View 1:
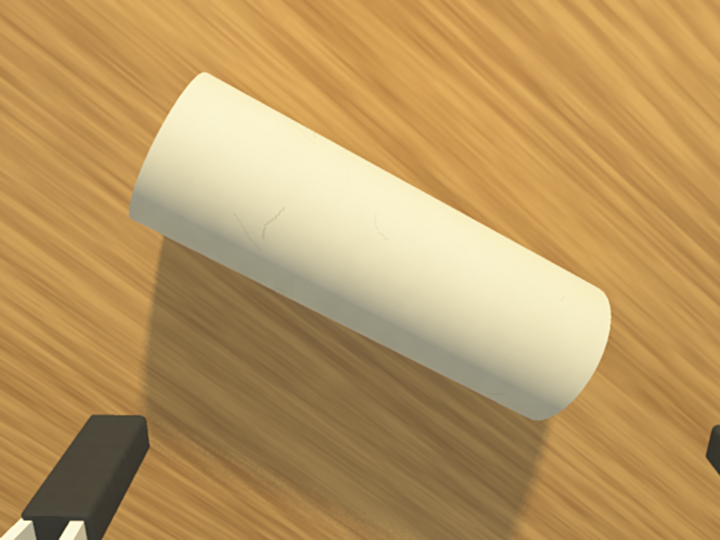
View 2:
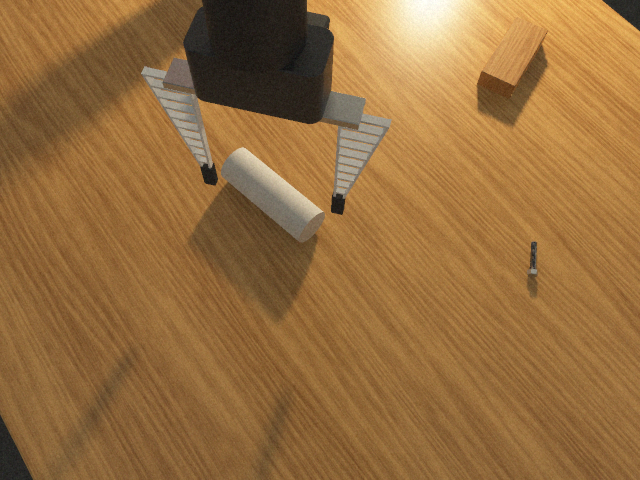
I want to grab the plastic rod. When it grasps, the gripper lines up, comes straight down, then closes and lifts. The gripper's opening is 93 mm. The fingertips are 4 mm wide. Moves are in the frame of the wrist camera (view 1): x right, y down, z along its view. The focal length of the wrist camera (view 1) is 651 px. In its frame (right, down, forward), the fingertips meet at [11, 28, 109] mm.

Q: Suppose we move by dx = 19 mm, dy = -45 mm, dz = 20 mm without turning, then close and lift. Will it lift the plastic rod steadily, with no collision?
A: No
